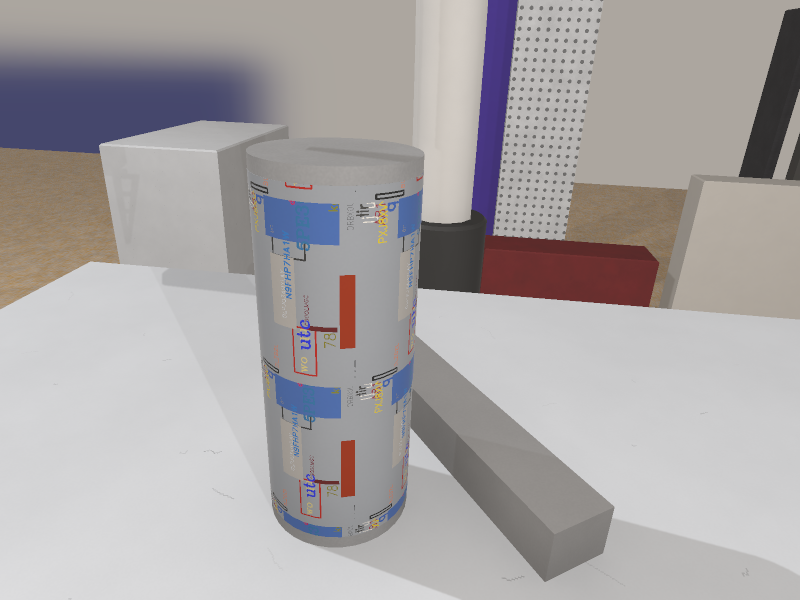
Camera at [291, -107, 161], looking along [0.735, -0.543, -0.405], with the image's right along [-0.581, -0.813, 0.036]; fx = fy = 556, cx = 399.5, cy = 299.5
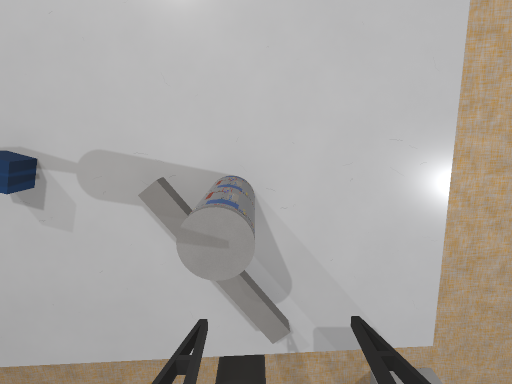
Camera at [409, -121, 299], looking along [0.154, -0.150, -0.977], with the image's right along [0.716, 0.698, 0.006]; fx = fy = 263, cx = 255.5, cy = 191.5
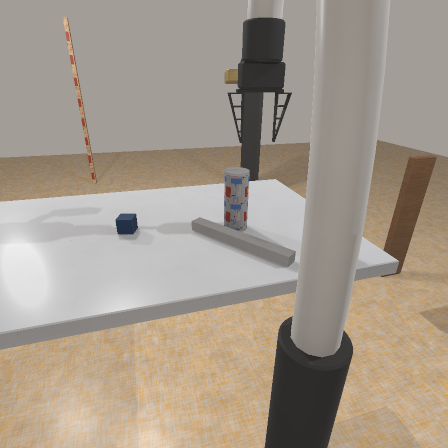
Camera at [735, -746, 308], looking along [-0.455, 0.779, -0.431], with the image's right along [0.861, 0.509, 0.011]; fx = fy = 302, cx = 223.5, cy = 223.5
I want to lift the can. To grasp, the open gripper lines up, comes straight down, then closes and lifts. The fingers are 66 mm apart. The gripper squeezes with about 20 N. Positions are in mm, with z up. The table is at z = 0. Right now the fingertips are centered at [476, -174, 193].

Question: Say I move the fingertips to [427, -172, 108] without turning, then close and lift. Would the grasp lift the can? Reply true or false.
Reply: false

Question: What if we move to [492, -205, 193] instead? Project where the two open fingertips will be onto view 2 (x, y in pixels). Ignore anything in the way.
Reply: [187, 383] and [323, 380]

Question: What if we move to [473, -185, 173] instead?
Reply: [195, 307] and [317, 304]

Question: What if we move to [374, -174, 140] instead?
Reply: [96, 157] and [206, 155]

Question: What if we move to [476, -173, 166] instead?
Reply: [217, 288] and [334, 286]
